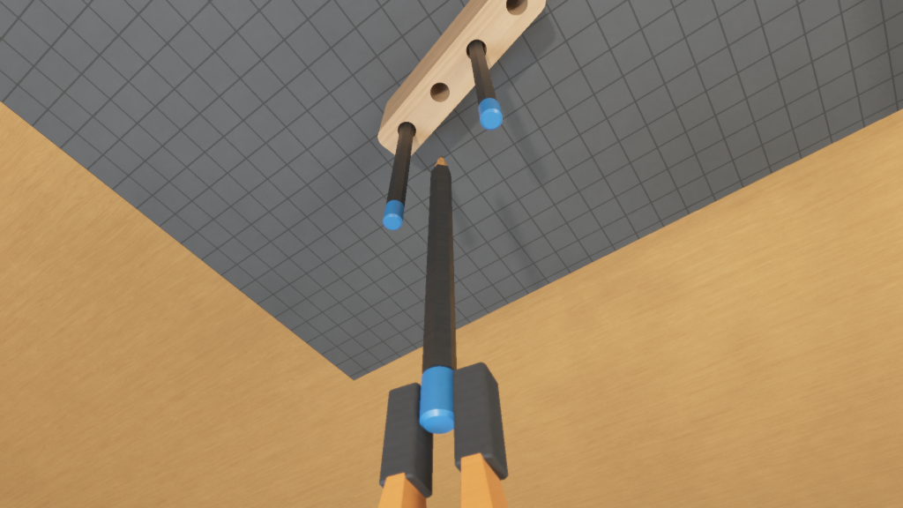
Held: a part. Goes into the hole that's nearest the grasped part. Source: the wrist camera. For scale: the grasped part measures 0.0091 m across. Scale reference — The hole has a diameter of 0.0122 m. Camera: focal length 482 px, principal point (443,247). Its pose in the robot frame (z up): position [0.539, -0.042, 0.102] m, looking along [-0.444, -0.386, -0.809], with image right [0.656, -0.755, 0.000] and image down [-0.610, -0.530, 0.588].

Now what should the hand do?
It's lined up and straight, so slide it straight in.
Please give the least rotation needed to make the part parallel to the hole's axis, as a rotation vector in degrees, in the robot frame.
[0, 0, 0]
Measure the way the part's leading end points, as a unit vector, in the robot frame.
[0.00, 0.00, -1.00]
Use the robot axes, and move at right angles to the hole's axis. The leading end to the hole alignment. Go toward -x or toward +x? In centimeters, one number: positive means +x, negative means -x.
0.0
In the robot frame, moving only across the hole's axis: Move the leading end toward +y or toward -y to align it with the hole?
+y
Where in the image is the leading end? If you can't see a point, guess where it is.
(441,156)
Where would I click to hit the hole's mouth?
(439,92)
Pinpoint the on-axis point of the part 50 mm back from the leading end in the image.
(440,212)
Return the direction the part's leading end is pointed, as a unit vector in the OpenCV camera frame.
[0.00, -0.59, 0.81]
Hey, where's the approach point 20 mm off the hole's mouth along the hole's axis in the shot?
(439,103)
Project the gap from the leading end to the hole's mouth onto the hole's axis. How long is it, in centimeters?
8.8 cm
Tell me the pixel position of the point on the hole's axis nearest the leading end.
(439,154)
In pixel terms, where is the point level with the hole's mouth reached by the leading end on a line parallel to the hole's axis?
(441,93)
